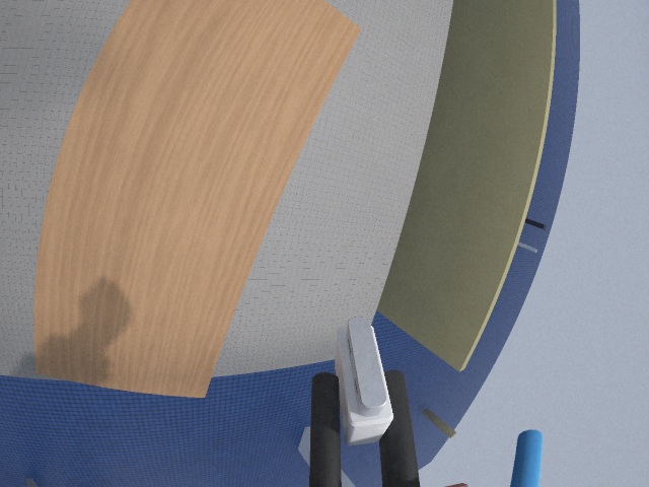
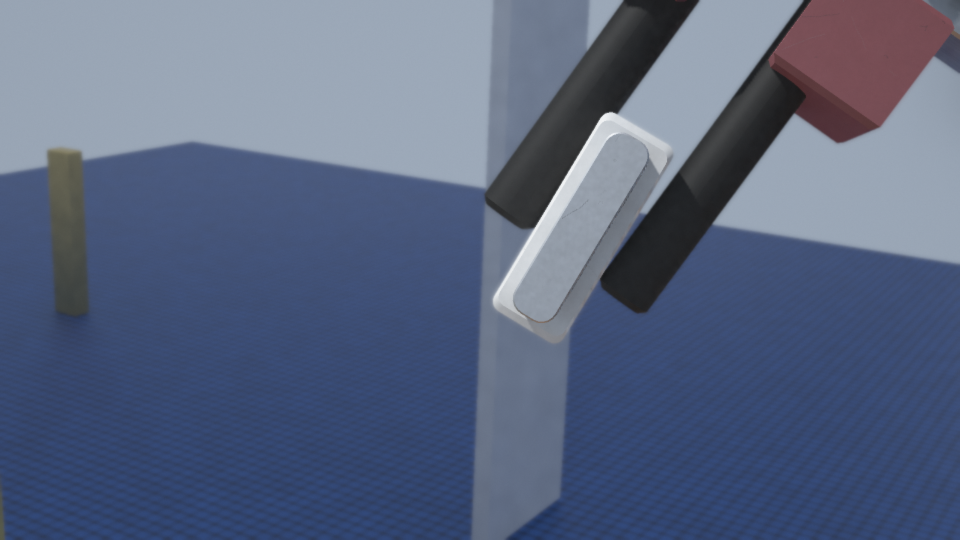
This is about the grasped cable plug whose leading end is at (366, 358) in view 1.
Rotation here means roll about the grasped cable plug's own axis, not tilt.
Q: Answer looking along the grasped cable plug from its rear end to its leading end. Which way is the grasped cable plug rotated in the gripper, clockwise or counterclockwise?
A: clockwise
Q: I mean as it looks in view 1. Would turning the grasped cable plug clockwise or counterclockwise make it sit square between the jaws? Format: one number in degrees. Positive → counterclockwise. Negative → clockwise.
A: -5
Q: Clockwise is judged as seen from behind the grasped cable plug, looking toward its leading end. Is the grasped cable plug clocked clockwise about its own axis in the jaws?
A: yes
